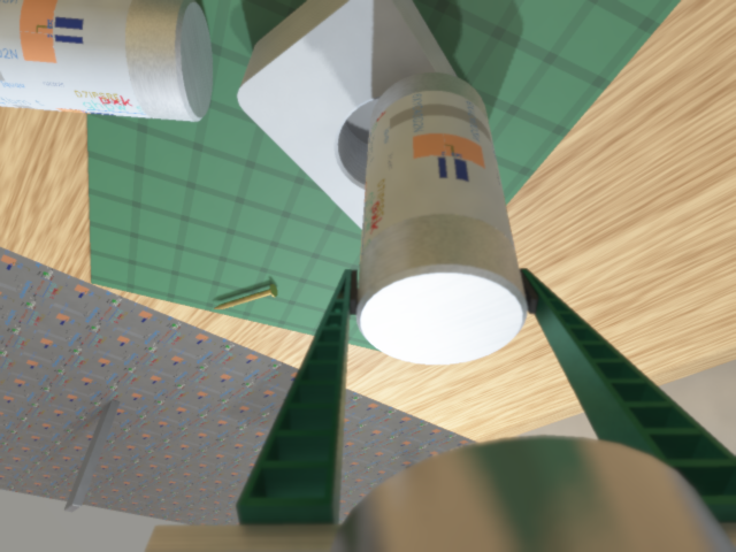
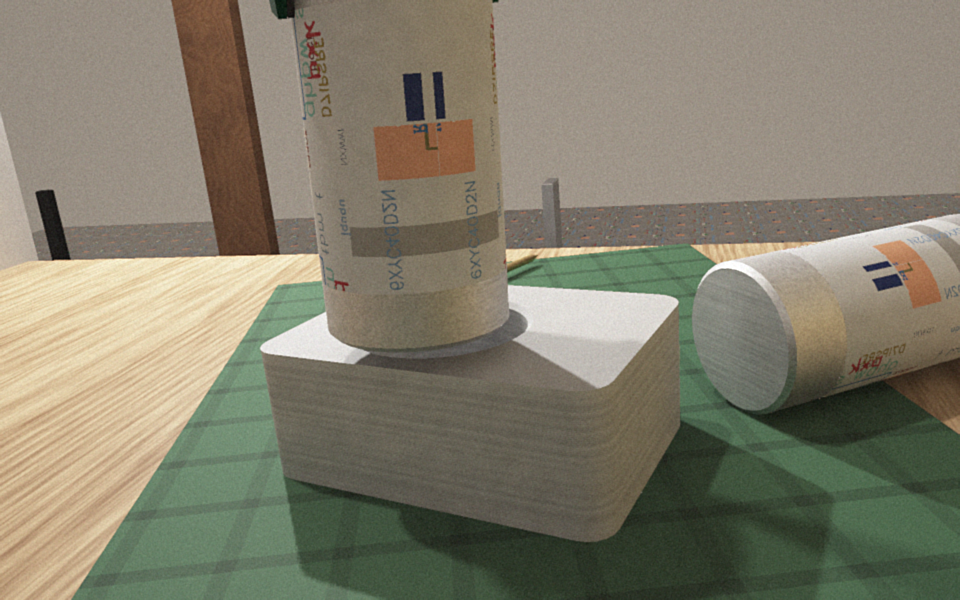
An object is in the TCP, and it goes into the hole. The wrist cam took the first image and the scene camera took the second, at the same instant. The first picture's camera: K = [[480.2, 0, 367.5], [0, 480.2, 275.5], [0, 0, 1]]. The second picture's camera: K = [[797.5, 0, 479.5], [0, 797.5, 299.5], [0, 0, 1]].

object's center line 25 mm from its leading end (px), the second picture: (413, 251)
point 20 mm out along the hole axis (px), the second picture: (436, 272)
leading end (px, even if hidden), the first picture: (427, 126)
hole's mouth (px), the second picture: (442, 324)
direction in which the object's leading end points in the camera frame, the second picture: [0.06, 0.96, 0.27]
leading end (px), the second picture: (419, 323)
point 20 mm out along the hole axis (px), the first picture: (394, 171)
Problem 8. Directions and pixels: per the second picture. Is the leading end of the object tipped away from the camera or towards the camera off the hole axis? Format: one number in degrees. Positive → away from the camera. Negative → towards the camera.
-1
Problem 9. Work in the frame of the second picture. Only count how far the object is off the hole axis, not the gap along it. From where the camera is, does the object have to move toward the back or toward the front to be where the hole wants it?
back
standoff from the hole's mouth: 10 mm
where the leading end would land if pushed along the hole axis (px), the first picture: (426, 115)
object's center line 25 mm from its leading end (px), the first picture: (429, 155)
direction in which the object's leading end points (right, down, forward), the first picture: [0.04, -0.77, 0.64]
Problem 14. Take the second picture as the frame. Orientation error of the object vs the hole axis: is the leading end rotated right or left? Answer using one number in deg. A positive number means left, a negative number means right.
2
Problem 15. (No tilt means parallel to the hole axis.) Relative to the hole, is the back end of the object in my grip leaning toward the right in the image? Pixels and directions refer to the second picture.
Yes
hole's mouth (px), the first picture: (393, 149)
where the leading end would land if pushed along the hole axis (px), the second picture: (423, 351)
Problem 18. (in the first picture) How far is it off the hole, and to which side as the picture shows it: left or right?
20 mm to the right
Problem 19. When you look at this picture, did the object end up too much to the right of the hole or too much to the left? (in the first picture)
right
